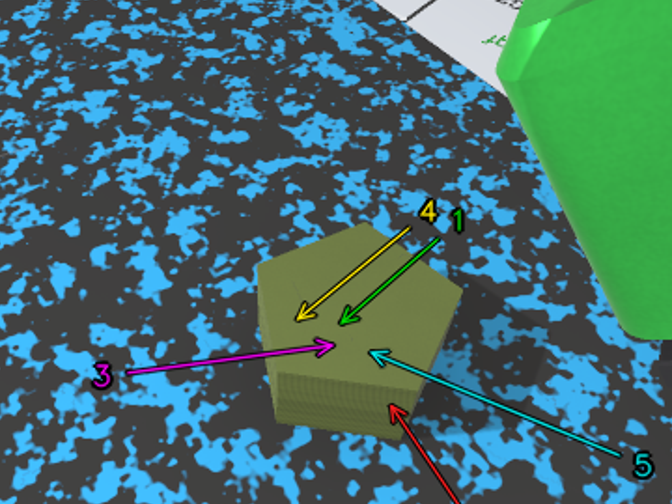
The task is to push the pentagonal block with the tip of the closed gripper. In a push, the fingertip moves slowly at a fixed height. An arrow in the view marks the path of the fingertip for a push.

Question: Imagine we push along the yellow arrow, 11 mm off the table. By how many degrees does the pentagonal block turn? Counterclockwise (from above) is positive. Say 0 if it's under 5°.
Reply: 49
